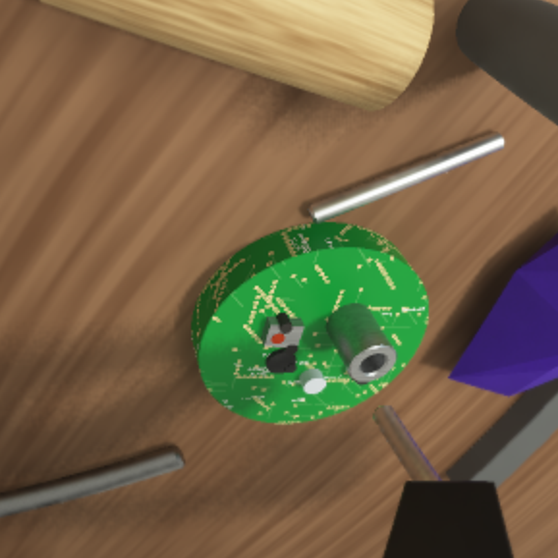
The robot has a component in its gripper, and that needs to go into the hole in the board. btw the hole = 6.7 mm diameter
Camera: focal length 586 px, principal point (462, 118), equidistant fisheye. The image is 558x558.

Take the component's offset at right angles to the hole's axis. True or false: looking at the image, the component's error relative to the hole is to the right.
False

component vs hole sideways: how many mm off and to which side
4 mm, left
